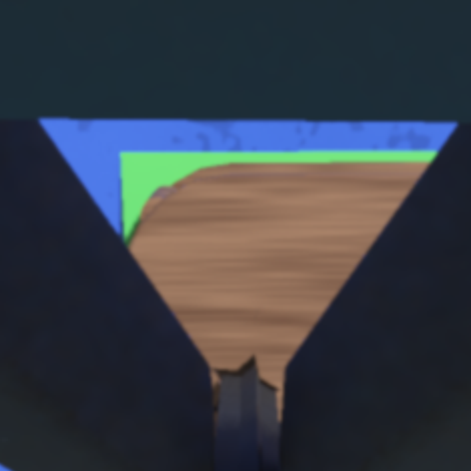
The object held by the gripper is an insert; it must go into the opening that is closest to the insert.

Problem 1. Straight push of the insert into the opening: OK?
Yes. It's lined up and straight, so guide it straight in.
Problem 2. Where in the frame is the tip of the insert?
x=246, y=393
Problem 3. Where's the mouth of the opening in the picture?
x=243, y=389
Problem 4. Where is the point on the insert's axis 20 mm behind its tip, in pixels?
x=245, y=430
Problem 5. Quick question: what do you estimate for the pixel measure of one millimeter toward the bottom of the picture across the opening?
6.8
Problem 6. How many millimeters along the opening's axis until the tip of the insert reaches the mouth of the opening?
Can't tell exactly from nearly end-on: roughly 0 to 12 mm. A look from the side would help.
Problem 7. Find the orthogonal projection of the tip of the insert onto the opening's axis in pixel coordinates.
x=243, y=392
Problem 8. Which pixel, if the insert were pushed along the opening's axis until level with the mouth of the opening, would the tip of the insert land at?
x=246, y=390
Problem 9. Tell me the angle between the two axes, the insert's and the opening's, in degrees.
0
